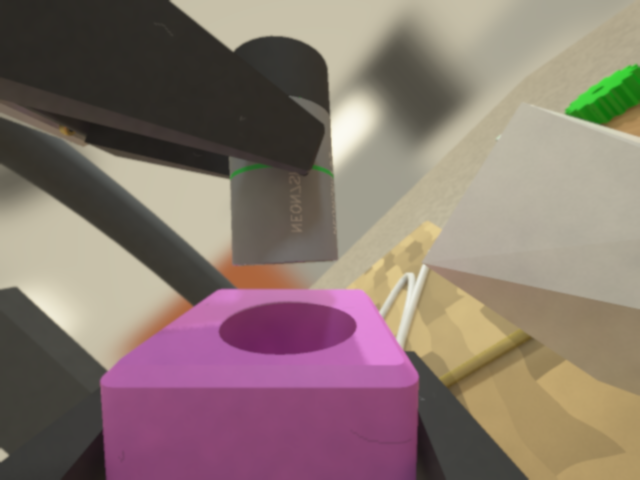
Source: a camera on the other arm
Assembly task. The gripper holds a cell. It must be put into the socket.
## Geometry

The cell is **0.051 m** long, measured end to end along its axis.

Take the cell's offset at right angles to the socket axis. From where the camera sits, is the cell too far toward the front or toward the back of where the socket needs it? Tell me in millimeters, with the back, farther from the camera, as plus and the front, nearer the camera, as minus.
+12.5 mm
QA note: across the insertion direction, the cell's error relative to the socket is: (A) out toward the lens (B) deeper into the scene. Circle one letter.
B
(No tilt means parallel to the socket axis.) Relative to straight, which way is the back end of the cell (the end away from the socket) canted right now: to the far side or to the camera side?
Far side
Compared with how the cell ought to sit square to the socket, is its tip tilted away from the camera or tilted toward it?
Toward it
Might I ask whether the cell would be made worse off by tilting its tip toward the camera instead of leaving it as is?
Yes
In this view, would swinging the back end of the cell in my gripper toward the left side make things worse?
Yes
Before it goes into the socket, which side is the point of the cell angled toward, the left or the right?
It's angled toward the right.
